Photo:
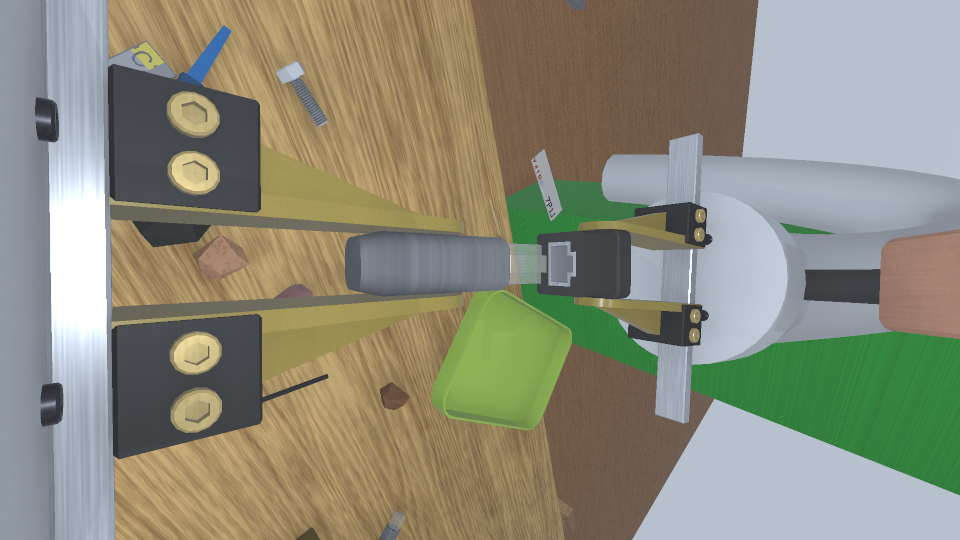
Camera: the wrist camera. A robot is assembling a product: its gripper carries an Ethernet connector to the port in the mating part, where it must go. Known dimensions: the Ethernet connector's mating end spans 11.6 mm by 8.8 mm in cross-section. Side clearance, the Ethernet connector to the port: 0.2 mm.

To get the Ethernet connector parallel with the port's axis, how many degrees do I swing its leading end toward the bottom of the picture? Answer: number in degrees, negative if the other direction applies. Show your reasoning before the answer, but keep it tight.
Leading end at [533, 264]
50 mm back along its center line: [380, 263]
If it were straight, that would be at [380, 263]
The difference has a component of 0.0 px toward the bottom of the picture
At about 4.34 px/mm, that's 0.0 / 4.34 = 0.0 mm
Its back end leans asin(0.0 / 50) = 0° that way
So: 0
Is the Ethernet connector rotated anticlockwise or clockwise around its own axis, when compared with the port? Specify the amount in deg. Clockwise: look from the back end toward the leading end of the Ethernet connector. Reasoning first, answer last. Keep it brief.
Across its leading end, its midline runs from [533, 282] to [534, 245]
Matched to the port, that would run from [533, 282] to [534, 245]
So it's rolled about 0°
So: 0 deg
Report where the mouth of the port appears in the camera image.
[559, 264]
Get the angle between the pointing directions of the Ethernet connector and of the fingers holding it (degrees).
5 deg
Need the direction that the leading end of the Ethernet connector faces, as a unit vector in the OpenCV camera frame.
[0.79, -0.01, 0.61]
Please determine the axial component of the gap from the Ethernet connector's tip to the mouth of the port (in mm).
11.5 mm
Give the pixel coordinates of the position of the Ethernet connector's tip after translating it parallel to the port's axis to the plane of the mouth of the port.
[558, 264]
